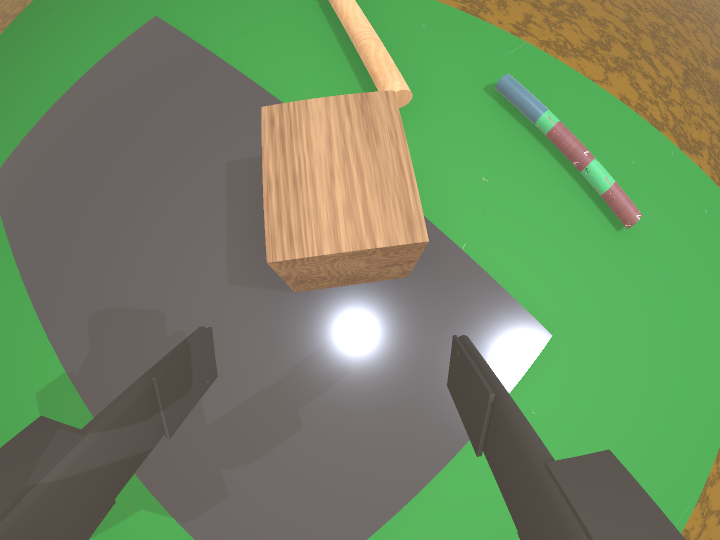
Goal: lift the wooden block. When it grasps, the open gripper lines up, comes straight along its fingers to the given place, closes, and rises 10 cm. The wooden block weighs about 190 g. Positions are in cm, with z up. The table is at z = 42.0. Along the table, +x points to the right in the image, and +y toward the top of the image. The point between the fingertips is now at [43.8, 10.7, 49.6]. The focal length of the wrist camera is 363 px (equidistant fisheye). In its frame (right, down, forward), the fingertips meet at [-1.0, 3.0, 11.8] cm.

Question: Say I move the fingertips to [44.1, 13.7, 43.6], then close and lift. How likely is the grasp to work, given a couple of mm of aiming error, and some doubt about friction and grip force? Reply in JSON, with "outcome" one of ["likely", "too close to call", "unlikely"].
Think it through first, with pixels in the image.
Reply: Open fingertips: [267, 297] and [424, 301]
Their height above the table: 1.6 cm
Way in: clear.
The fingers overlap it by 0.6 cm from their tips.
They meet a corner or a slope.
That's too steep for friction to hold.
Answer: {"outcome": "unlikely"}

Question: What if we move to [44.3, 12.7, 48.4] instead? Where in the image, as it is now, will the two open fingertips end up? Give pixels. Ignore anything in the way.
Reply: [242, 301] and [453, 307]

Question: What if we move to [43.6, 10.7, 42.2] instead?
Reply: [262, 355] and [412, 360]

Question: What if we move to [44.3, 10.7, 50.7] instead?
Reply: [216, 352] and [473, 360]

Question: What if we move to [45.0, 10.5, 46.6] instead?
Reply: [267, 359] and [458, 363]

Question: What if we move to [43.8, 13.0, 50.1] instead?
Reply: [213, 284] and [450, 290]

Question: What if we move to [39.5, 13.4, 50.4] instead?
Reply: [113, 271] and [319, 278]

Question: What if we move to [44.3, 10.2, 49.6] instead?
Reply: [227, 367] and [463, 374]

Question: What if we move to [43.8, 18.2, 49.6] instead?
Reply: [234, 160] and [437, 162]
